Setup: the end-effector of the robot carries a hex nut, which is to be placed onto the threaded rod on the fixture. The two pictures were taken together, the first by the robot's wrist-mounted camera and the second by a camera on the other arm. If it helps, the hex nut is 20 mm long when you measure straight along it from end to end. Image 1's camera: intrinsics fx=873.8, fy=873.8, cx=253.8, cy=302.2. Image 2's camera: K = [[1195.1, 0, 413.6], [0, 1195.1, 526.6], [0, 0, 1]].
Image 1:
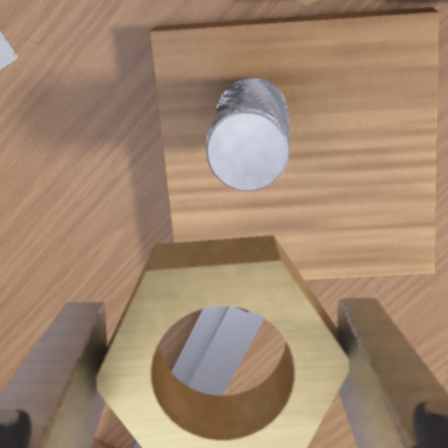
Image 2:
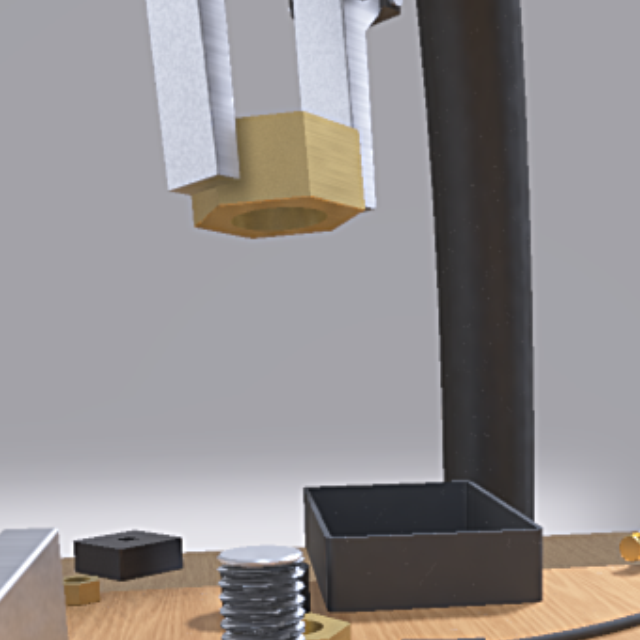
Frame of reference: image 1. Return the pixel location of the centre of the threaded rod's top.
x=247, y=152

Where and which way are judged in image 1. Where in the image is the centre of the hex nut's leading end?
x=222, y=336

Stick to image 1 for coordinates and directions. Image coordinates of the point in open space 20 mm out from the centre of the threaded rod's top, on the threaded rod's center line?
x=244, y=172

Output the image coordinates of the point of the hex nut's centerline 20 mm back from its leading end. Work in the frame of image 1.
x=223, y=374

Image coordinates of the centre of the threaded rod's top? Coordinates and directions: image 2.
x=260, y=552

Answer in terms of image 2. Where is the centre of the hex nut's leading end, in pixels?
x=279, y=219

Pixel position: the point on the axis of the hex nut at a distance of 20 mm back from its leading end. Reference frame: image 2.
x=272, y=140

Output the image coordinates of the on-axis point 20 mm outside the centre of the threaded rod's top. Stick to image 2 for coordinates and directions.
x=257, y=480

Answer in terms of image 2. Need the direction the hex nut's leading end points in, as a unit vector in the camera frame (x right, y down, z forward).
[0.08, 1.00, 0.03]

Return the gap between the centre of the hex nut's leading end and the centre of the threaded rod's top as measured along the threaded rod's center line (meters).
0.0881 m

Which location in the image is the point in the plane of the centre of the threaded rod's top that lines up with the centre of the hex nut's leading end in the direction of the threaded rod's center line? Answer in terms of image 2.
x=290, y=558

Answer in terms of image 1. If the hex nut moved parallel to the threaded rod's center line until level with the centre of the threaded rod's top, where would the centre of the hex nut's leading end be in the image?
x=242, y=196

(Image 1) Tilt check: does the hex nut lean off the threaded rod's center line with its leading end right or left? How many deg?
left, 3°

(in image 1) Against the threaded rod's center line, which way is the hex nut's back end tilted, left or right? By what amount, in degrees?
right, 3°

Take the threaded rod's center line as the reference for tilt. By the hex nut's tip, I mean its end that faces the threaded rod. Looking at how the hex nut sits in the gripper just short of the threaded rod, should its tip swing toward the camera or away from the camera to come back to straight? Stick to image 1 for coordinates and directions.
Its tip should swing 9° toward the camera.

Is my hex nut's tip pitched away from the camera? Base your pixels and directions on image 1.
Yes.

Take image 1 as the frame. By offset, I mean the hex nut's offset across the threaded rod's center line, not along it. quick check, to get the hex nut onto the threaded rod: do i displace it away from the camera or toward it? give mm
toward the camera, 12.9 mm
